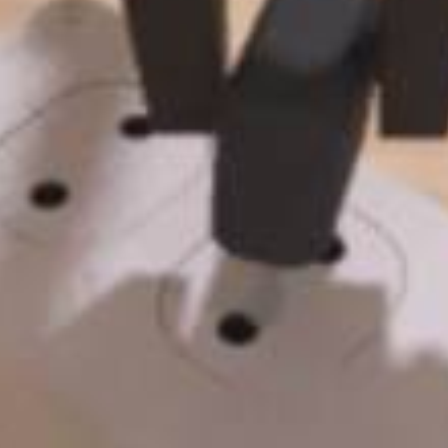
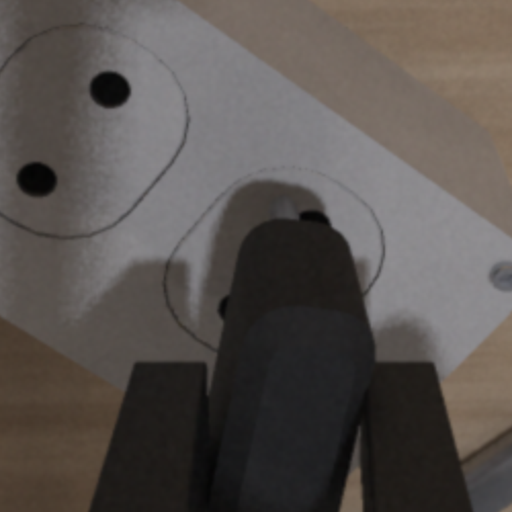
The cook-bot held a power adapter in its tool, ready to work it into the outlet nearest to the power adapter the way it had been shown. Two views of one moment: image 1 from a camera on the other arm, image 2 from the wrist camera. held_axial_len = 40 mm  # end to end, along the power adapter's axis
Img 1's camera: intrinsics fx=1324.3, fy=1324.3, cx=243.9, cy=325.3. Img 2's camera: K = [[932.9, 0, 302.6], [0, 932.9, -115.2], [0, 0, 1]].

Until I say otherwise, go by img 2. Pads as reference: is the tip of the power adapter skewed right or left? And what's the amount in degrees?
5 degrees left
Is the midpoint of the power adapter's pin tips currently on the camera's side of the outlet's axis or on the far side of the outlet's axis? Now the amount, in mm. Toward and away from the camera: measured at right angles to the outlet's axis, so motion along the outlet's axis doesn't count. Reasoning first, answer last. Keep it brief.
Img 2: tip at (270,263), outlet at (273,268)
Img 1: tip at (280,270), outlet at (283,287)
Let g be the gap along the axis, d the offset away from img 2's camera, and s the offset to the right in img 2
s ≈ -0.5 mm
In img 2 it looks -0.8 mm out along the axis: 0.61 g + 0.79 d = -0.8
In img 1 it looks 2.4 mm out along the axis: 0.63 g - 0.78 d - 0.04 s = 2.4
Solving: g = 1.3 mm, d = -2.0 mm
Answer: 2.0 mm to the camera's side
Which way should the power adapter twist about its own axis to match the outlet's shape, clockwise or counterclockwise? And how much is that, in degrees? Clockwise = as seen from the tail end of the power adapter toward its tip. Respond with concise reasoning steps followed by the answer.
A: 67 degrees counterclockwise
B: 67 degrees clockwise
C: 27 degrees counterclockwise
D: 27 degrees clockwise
Across its tip, its midline runs from (257,261) to (283,265)
Matched to the outlet, that would run from (259,256) to (281,270)
So it's rolled about 27° counterclockwise
Answer: D
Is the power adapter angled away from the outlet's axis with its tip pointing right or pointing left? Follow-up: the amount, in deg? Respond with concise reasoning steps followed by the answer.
Tip at (270,263)
30 mm back along its center line: (284,401)
If it were straight, that would be at (266,422)
The difference has a component of 17.2 px right
At about 8.12 px/mm, that's 17.2 / 8.12 = 2.1 mm
Its tail end leans asin(2.1 / 30) = 4° that way, so its tip points left
Answer: 4 degrees left
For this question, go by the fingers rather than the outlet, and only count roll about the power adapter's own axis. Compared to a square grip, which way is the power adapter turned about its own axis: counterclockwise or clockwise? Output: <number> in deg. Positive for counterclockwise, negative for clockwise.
-12
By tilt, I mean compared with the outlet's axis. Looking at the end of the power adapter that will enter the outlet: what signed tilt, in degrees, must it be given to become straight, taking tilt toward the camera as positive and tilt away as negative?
6°
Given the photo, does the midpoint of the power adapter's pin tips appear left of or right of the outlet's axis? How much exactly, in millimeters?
0.5 mm left
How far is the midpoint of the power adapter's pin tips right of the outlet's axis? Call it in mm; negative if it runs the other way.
-0.5
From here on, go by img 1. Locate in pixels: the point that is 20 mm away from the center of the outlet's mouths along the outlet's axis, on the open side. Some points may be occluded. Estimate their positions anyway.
(284,190)
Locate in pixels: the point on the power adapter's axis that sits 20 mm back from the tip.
(293,162)
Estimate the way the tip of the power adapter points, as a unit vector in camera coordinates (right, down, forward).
[-0.06, 0.67, 0.74]
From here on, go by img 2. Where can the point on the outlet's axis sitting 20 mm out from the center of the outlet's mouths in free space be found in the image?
(272,365)
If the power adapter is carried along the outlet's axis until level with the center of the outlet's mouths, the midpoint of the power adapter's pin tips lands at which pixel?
(270,257)
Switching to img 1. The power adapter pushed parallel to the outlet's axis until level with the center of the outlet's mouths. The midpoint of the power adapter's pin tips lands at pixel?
(280,276)
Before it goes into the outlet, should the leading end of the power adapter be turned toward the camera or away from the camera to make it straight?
away
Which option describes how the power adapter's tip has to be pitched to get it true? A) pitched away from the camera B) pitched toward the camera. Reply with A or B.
A
